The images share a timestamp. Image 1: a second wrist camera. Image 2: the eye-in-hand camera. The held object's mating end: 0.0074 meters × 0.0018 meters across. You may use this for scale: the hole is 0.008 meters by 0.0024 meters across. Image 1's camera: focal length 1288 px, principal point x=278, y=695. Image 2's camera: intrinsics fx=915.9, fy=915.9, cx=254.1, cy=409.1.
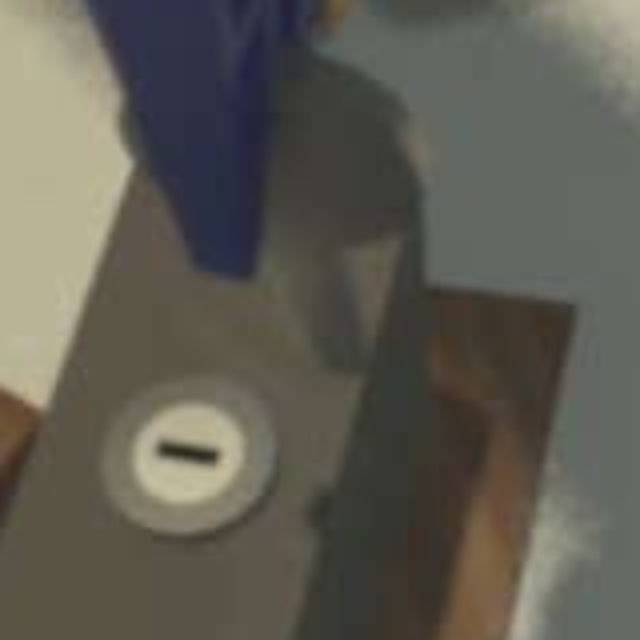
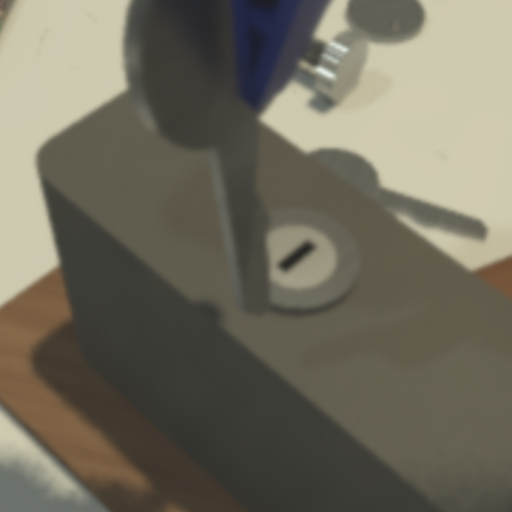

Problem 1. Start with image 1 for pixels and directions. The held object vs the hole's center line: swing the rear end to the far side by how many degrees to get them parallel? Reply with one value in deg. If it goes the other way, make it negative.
+10
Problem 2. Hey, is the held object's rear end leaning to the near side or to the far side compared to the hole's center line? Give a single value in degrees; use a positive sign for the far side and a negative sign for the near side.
-10
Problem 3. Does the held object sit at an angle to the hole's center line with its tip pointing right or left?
Right
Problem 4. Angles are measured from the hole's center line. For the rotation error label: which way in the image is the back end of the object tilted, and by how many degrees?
Left, 5°
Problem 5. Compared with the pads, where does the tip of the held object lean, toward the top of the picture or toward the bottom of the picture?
Up
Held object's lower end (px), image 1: x=340, y=367
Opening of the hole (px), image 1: x=187, y=453
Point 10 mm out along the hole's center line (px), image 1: x=170, y=409
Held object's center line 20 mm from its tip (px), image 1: x=316, y=288
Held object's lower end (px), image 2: x=261, y=309
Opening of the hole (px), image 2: x=296, y=256
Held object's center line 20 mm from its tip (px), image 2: x=244, y=205
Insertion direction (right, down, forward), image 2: [-0.04, 0.50, 0.87]
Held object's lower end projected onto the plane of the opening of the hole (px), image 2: x=258, y=348
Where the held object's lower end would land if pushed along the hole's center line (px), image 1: x=348, y=416
